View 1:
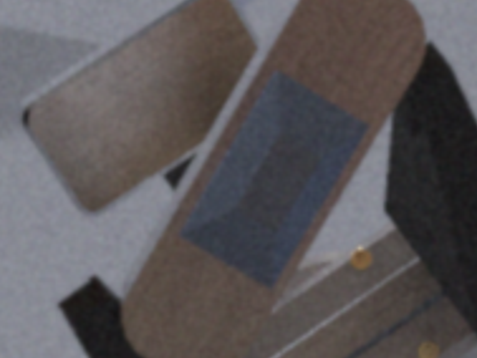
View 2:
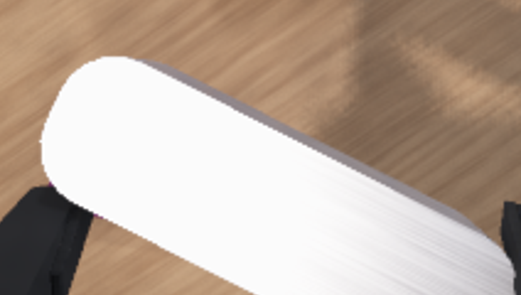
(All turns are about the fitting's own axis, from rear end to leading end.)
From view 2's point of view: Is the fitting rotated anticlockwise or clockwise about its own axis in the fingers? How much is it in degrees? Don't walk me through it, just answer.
Clockwise, 24.6°

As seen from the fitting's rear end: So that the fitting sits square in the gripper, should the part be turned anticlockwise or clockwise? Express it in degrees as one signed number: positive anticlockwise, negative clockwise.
24.6

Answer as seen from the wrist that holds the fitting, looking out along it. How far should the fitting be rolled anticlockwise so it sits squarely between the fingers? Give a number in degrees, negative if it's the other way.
24.6

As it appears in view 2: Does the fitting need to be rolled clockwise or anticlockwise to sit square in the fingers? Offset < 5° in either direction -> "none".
Anticlockwise
